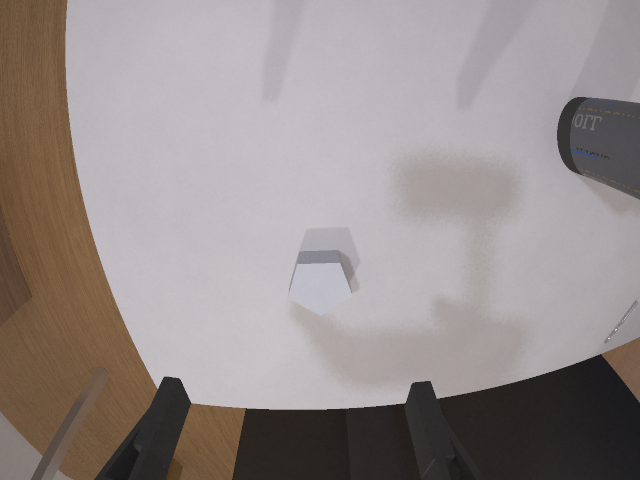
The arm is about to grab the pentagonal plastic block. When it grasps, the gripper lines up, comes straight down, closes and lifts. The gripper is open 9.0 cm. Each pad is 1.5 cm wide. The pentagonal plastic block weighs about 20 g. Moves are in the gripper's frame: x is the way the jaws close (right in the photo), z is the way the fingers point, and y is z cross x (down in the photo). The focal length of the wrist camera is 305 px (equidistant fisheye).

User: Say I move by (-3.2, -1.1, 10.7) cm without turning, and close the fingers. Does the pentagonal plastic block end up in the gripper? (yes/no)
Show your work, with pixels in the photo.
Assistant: Open fingertips: (193, 253) and (322, 253)
Their height above the table: 0.5 cm
Way in: a finger hits the pentagonal plastic block at (333, 274).
Answer: no

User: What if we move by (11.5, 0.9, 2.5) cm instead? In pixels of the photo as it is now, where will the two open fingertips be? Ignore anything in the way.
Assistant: (440, 361) and (567, 338)

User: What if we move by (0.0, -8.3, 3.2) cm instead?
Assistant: (171, 168) and (416, 163)

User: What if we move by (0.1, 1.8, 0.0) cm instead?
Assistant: (199, 415) and (401, 419)

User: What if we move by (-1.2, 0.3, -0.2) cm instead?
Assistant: (162, 394) and (377, 405)
